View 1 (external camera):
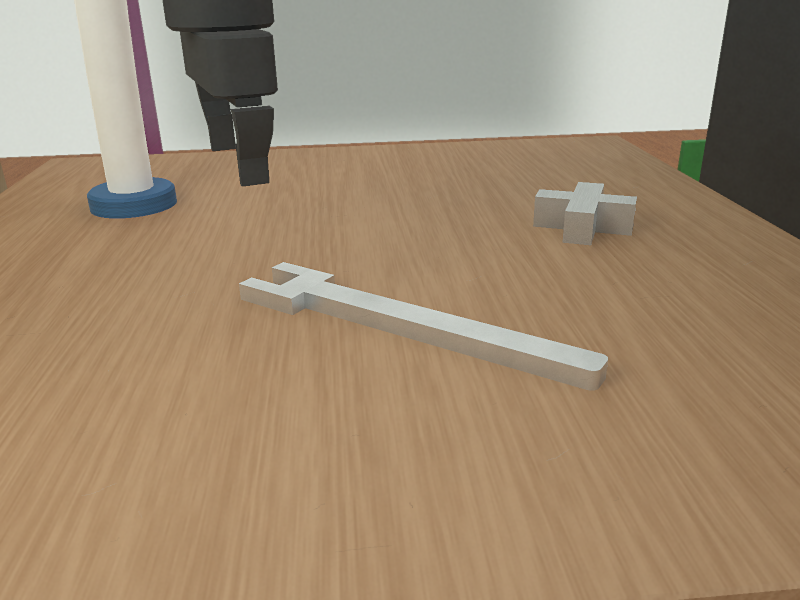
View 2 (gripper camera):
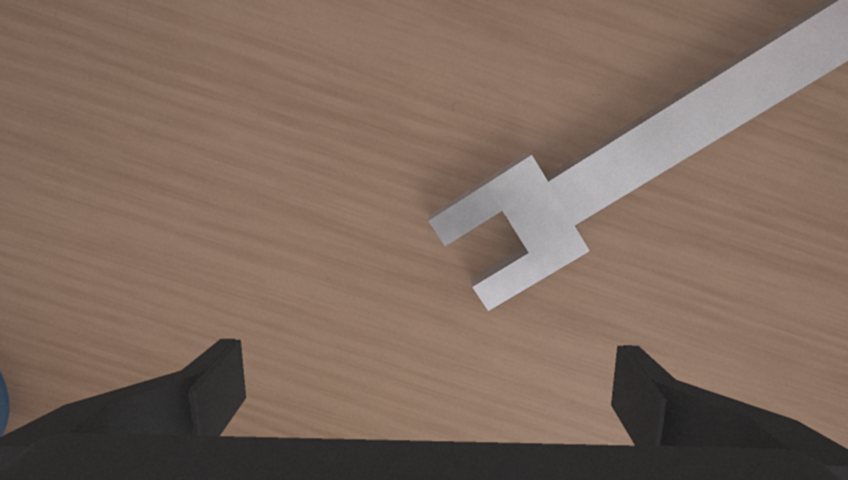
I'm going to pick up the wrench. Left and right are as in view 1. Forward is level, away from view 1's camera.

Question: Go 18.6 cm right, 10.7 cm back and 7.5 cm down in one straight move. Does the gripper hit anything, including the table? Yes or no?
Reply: No
